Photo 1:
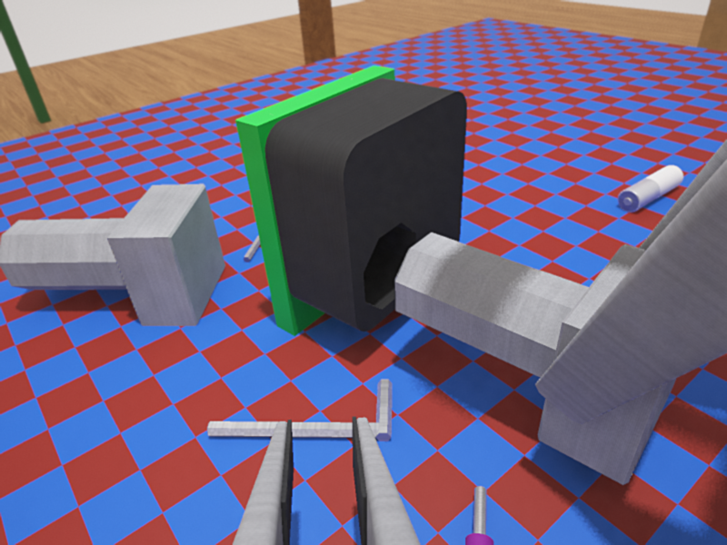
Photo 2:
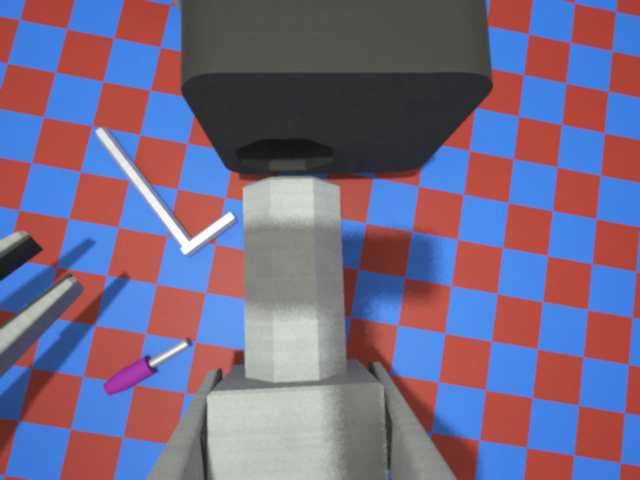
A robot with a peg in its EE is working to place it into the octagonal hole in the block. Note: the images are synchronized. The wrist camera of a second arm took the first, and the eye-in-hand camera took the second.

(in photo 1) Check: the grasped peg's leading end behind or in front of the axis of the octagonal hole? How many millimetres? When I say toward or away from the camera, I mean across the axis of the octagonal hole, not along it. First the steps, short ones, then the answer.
Photo 1: tip at [418, 274], octagonal hole at [391, 267]
Photo 2: tip at [291, 188], octagonal hole at [286, 156]
Let g be the gap along the axis, d the offset away from photo 1's camera, and s the offset downward in photo 1
s ≈ -1.2 mm
In photo 1 it looks 11.3 mm out along the axis: 0.86 g + 0.51 d = 11.3
In photo 2 it looks 1.8 mm across the axis (right is positive): 0.77 d - 0.64 s = 1.8
Solving: g = 12.3 mm, d = 1.3 mm
Answer: behind, 1.3 mm
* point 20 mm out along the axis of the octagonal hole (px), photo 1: [431, 283]
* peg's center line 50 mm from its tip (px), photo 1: [534, 321]
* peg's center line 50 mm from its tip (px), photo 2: [295, 325]
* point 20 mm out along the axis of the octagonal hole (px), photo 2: [287, 209]
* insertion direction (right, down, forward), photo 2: [-0.04, -0.99, 0.11]
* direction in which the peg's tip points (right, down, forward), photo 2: [-0.04, -0.99, 0.11]
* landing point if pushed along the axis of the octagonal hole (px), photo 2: [290, 156]
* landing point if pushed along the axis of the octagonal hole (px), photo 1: [394, 265]
